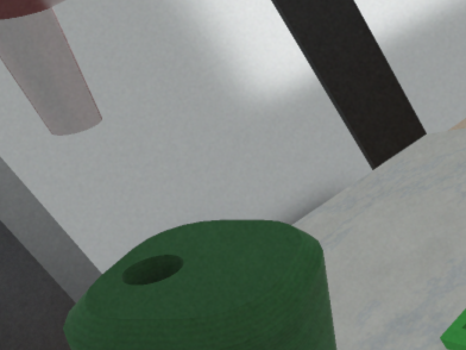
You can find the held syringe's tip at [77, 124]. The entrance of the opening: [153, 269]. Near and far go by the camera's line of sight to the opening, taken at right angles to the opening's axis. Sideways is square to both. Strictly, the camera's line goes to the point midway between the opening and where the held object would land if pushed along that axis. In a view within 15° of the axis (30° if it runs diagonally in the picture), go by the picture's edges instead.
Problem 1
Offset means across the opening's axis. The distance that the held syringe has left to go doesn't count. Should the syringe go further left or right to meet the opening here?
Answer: right
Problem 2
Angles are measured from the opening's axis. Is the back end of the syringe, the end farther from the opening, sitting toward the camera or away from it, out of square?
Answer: Toward the camera
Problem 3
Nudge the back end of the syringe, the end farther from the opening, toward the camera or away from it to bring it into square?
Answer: Away from it
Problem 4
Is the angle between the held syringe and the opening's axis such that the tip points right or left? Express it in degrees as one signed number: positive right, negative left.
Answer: 8.8
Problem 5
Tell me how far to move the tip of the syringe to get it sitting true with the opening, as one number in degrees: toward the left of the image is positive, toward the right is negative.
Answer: 8.8°
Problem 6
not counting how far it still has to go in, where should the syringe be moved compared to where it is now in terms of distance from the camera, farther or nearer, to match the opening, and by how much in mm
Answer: farther, 2 mm
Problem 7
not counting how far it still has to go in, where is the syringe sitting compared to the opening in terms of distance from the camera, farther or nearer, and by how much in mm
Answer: nearer, 2 mm
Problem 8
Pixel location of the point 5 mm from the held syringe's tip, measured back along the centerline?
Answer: [40, 59]
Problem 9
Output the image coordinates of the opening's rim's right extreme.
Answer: [183, 260]
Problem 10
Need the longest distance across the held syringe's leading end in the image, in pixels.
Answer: 54 px
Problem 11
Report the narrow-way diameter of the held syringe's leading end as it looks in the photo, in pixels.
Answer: 15 px
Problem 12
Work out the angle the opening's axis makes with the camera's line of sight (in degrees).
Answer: 62.3 deg
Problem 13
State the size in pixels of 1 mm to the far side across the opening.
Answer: 5.1
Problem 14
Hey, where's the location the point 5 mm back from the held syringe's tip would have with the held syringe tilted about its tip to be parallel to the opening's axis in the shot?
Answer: [53, 55]
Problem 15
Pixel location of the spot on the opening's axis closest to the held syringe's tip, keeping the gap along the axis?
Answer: [105, 114]
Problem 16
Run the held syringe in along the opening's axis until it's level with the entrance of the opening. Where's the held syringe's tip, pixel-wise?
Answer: [131, 288]
